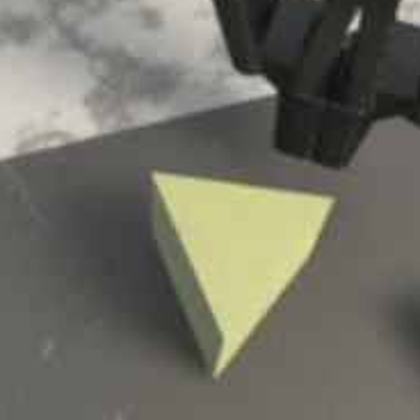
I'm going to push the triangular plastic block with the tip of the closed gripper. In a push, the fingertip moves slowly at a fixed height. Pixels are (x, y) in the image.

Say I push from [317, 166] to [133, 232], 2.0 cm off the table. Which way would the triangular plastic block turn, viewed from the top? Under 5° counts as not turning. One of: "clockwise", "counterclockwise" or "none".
counterclockwise
